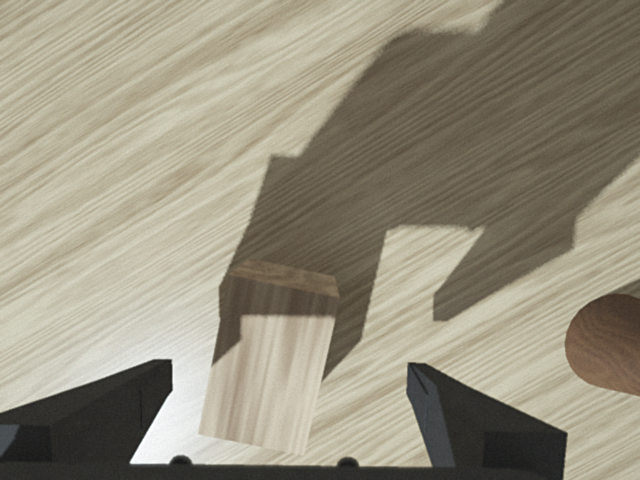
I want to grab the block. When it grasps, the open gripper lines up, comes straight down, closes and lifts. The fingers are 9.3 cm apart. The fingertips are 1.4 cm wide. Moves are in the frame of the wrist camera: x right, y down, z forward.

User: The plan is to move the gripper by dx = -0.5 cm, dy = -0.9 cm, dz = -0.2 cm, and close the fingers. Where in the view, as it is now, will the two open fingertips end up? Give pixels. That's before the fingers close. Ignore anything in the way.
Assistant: (157, 352) and (394, 356)

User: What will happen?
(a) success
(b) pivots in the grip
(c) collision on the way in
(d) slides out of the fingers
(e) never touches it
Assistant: a

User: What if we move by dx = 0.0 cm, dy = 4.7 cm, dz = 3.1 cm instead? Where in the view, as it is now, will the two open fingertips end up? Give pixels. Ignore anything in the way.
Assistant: (201, 444) and (390, 447)

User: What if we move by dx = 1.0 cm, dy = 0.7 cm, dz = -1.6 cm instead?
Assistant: (179, 412) and (446, 416)

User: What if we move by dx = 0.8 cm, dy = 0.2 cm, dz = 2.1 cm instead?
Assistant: (210, 359) and (410, 362)

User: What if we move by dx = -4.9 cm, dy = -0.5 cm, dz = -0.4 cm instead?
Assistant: (41, 366) and (281, 369)
